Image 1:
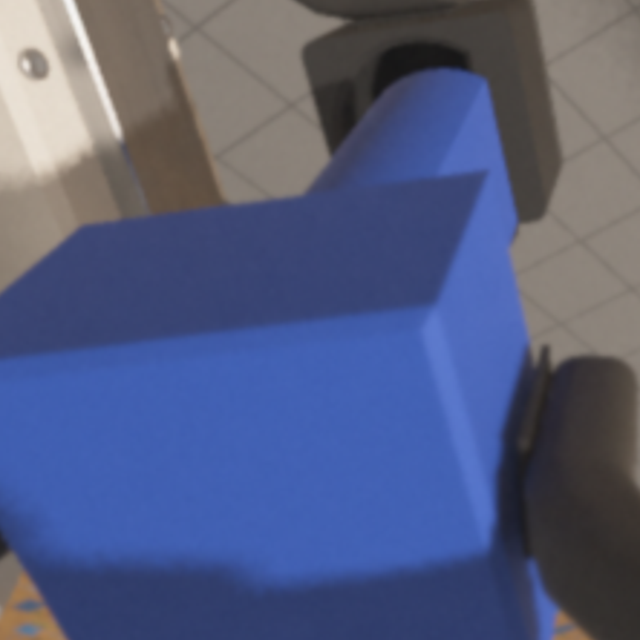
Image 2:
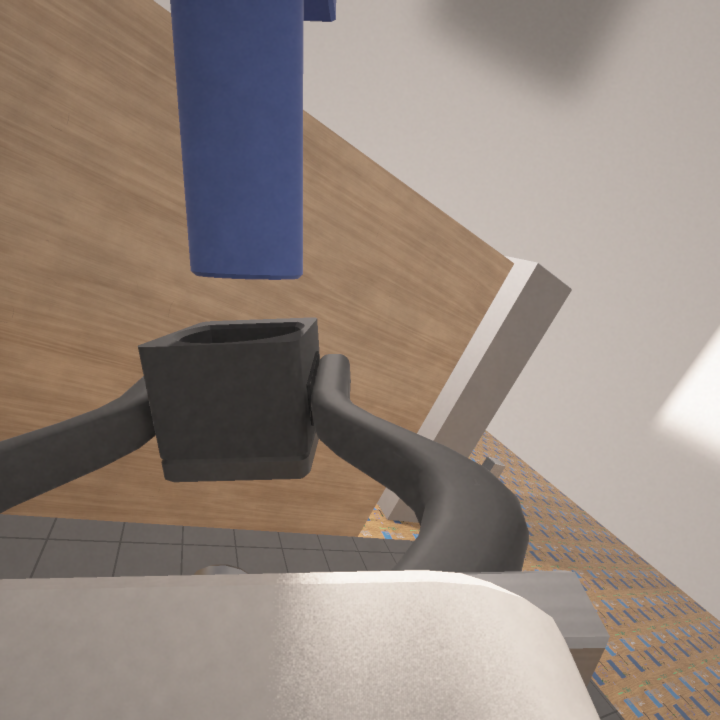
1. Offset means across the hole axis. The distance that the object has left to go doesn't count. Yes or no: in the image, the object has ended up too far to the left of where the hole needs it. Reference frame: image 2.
No

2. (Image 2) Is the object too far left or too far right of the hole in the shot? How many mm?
Right, 2.9 mm

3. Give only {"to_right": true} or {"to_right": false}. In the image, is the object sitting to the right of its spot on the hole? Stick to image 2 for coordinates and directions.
{"to_right": true}

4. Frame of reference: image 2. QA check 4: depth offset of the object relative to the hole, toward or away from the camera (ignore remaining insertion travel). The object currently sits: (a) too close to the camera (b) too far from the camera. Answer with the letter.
b

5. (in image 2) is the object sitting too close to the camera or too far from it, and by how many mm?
too far from the camera, 5.0 mm

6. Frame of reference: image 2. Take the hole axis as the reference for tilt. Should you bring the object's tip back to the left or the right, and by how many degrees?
The right, 4°

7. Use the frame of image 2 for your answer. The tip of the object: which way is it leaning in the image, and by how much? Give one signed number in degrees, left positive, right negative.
4°
